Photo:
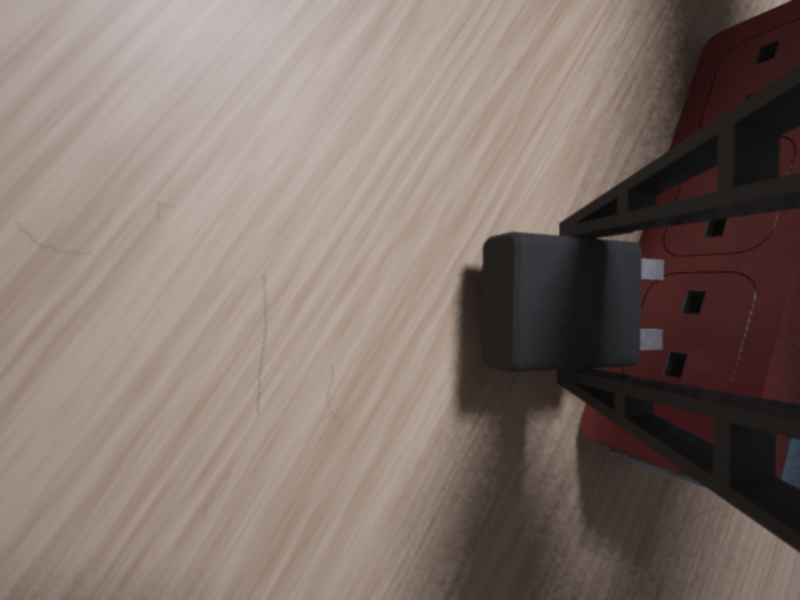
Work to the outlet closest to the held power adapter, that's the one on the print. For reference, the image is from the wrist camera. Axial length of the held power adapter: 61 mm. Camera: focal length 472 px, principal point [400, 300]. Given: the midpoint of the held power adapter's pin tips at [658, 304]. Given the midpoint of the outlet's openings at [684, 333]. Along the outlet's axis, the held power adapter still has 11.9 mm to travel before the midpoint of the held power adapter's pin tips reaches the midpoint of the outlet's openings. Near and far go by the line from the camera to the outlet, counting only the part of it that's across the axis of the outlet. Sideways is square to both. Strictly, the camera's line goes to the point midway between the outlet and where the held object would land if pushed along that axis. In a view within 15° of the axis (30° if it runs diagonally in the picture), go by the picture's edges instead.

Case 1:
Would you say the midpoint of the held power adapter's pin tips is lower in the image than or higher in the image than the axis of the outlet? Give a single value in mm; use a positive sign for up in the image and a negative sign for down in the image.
2.3
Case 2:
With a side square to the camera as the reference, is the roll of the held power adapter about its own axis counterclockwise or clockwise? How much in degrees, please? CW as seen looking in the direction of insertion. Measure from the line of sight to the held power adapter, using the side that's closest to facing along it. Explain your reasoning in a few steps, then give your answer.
Across its tip, its midline runs from [658, 348] to [659, 260]
Square to the camera, that would run from [657, 348] to [659, 260]
So it's rolled about 0°
Answer: 0°
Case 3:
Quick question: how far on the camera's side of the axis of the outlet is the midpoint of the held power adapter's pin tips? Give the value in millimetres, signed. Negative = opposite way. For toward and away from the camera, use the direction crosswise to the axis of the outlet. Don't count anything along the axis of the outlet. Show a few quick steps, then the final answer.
Tip at [658, 304], outlet at [684, 333]
Gap along the axis ≈ 11.9 mm
Pushed straight in, it lands at [678, 319]
Its miss has a component of 13.9 px away from the camera
Scale that way ≈ 2.73 px/mm
Offset = 13.9 / 2.73 = 5.1 mm
Answer: -5.1
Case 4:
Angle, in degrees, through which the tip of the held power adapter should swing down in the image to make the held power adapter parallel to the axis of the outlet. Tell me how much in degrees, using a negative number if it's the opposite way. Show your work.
Tip at [658, 304]
50 mm back along its center line: [531, 302]
If it were straight, that would be at [558, 228]
The difference has a component of 75.0 px down in the image
At about 3.72 px/mm, that's 75.0 / 3.72 = 20.2 mm
Its back end leans asin(20.2 / 50) = 24° that way, so its tip points up in the image
Answer: 24
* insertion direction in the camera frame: [0.79, 0.42, 0.45]
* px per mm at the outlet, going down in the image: 3.3
